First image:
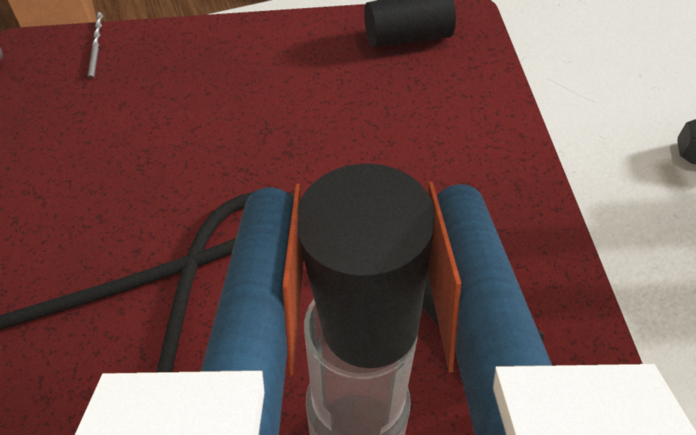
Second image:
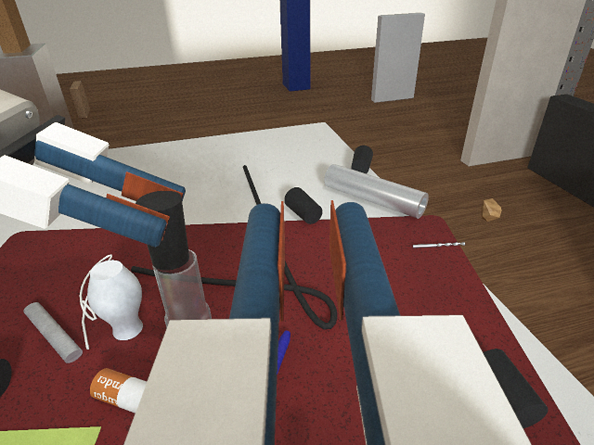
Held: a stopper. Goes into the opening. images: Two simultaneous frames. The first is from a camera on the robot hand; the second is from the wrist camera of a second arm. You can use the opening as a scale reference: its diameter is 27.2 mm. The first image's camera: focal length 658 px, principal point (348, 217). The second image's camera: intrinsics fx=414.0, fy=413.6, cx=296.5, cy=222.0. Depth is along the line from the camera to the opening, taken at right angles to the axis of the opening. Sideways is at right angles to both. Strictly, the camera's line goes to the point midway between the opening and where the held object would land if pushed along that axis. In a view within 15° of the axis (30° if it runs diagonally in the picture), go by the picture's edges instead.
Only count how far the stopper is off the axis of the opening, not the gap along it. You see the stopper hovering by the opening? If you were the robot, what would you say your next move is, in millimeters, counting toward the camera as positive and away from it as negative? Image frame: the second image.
-1.4 mm
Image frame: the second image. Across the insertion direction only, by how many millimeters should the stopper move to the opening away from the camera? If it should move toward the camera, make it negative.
+1.4 mm
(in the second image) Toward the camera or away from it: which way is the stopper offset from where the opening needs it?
Toward
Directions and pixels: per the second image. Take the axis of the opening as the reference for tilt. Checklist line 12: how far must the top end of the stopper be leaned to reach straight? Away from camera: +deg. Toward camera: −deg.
-3°
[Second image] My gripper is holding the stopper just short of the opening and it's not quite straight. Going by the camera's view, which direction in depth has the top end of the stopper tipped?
Away from the camera
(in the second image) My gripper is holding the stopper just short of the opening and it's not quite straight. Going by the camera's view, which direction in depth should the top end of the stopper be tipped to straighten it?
Toward the camera
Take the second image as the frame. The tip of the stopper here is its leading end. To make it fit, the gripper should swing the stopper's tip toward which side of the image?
Right
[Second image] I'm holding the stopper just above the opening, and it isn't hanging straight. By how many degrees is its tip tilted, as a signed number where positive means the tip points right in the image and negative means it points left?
-2°
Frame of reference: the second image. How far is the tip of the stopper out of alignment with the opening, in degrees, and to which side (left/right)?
2 degrees, left
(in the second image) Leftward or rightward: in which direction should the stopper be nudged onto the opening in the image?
Rightward
